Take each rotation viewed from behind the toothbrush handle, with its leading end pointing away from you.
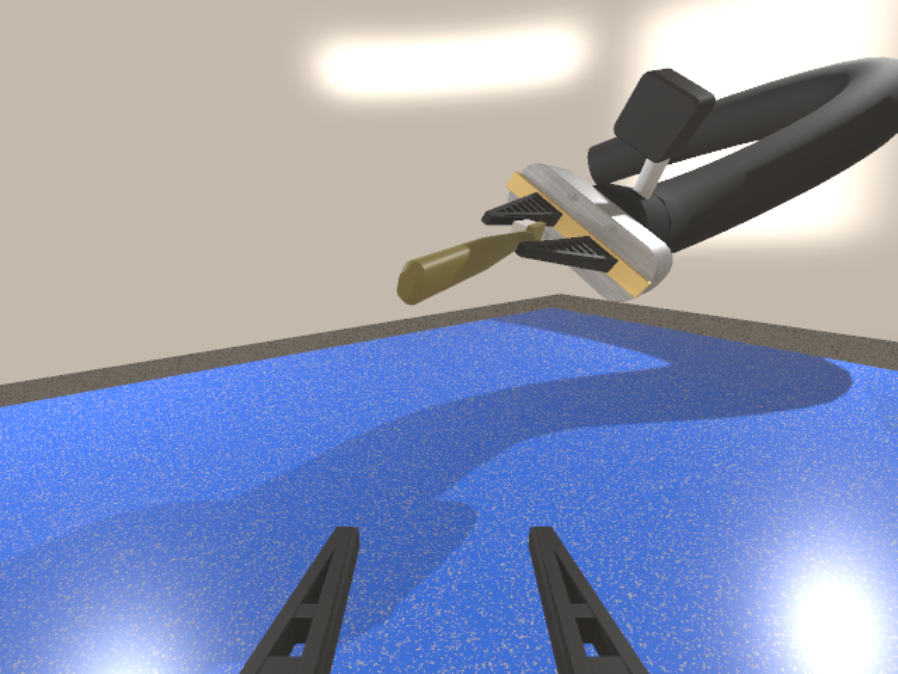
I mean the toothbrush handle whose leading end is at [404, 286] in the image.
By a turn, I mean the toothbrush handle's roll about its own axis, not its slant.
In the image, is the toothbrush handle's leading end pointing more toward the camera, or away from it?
toward

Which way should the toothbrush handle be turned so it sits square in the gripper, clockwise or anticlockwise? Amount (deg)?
18 degrees anticlockwise

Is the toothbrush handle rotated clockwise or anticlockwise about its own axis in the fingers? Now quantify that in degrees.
18 degrees clockwise
